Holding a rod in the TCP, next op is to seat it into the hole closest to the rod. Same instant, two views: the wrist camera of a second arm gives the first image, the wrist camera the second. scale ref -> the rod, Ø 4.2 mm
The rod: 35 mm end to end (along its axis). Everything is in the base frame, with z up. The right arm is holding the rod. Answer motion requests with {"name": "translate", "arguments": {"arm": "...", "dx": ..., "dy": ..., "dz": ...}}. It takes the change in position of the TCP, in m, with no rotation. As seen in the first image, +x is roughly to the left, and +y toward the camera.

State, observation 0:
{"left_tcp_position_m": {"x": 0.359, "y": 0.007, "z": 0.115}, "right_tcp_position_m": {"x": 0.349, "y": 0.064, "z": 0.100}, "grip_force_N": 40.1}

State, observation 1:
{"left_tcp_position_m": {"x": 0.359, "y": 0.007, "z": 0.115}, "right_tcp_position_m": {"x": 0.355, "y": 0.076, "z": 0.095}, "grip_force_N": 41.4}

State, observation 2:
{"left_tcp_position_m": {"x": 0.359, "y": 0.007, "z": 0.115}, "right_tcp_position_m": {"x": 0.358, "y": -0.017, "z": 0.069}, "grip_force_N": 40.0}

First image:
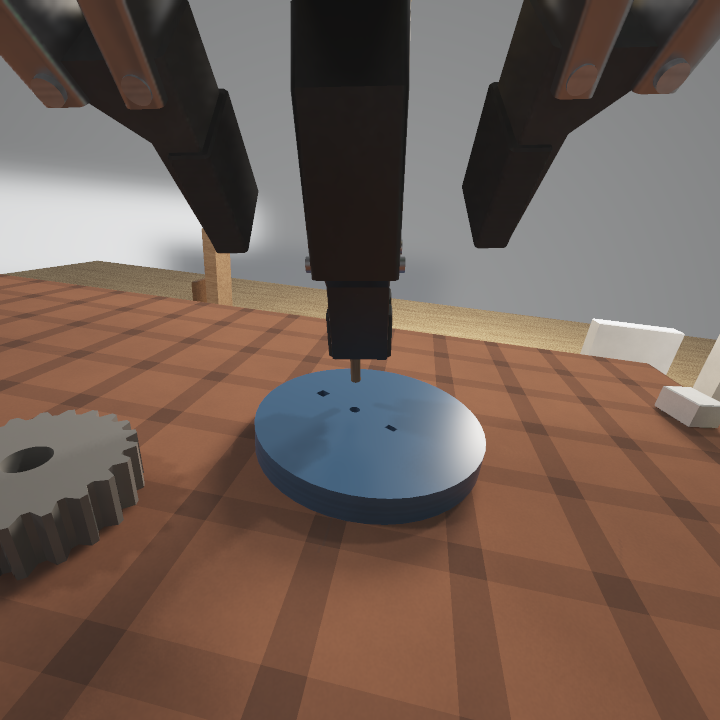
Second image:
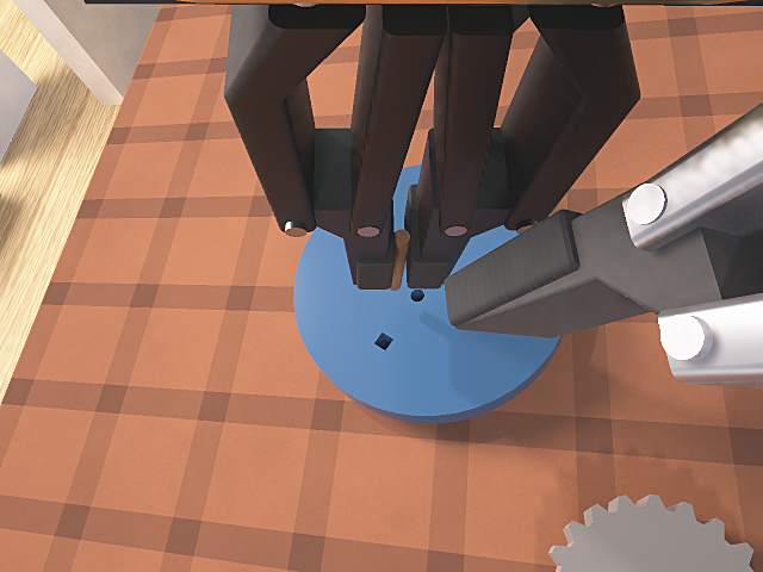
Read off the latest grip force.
40.0 N
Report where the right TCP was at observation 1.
{"x": 0.355, "y": 0.076, "z": 0.095}
